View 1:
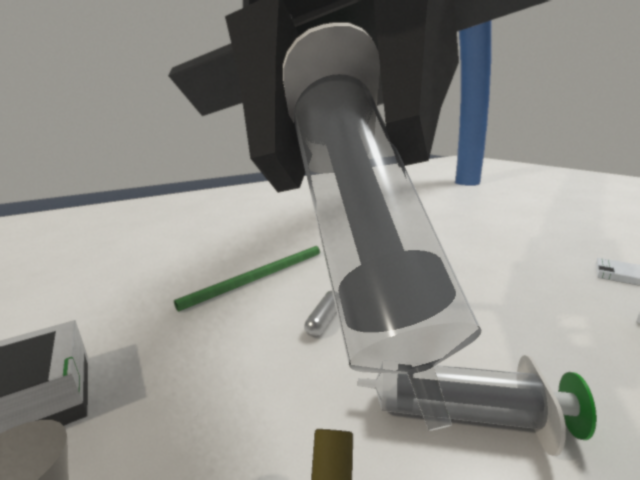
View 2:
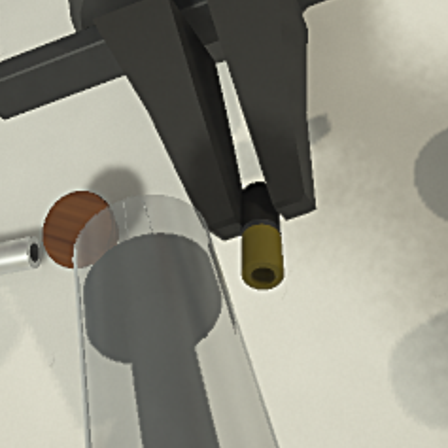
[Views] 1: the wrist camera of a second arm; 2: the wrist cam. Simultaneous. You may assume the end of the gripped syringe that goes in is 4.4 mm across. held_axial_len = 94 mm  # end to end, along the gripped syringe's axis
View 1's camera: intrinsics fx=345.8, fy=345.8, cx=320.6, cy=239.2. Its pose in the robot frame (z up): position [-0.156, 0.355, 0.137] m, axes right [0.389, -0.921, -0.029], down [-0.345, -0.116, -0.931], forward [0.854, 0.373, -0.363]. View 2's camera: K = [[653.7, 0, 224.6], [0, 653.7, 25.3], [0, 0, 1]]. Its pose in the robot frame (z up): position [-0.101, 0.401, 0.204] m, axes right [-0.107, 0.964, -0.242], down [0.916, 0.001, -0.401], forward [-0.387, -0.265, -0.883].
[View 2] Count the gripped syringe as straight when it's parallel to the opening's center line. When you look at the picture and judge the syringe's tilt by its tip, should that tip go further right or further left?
The tip should go further right.

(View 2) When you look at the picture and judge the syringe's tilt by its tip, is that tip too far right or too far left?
The tip is too far left.

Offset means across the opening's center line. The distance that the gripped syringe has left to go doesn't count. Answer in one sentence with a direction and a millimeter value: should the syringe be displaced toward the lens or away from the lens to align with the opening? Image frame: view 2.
It should be displaced 16.6 mm away from the lens.

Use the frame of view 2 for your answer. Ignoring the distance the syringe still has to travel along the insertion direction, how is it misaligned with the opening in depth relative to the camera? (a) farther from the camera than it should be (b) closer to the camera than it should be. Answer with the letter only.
b

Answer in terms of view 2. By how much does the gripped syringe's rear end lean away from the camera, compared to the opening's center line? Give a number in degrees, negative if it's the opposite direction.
-2

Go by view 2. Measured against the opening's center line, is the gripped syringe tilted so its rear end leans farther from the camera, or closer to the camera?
closer
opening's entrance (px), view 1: (334, 430)
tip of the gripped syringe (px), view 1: (440, 427)
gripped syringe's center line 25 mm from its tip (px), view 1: (390, 279)
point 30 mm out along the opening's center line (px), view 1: (340, 296)
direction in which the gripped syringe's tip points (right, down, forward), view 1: [0.18, 0.80, -0.57]
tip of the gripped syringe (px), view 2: (133, 203)
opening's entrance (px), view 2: (263, 276)
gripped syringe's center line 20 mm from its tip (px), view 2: (150, 290)
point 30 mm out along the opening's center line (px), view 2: (269, 434)
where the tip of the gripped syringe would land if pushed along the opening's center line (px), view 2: (134, 201)
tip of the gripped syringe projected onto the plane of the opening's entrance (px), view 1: (440, 432)

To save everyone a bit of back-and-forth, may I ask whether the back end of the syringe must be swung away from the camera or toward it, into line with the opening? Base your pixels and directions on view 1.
Toward
